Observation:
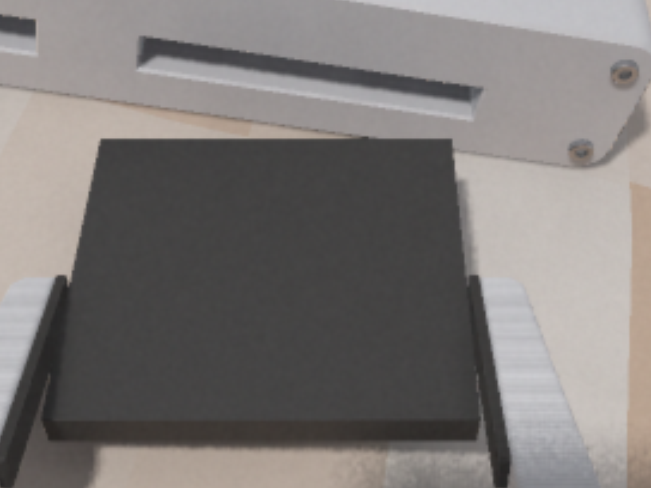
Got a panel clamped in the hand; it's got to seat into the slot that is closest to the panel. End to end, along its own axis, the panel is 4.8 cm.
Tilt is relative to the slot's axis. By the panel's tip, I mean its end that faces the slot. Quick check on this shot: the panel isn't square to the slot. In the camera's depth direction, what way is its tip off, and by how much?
Away from the camera, 4°
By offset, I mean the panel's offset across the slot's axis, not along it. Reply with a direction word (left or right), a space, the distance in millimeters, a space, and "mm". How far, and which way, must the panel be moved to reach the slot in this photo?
right 5 mm
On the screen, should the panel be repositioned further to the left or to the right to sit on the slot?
It should be repositioned further to the right.
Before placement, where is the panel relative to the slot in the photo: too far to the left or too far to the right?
It's too far to the left.
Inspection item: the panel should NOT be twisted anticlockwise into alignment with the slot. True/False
True
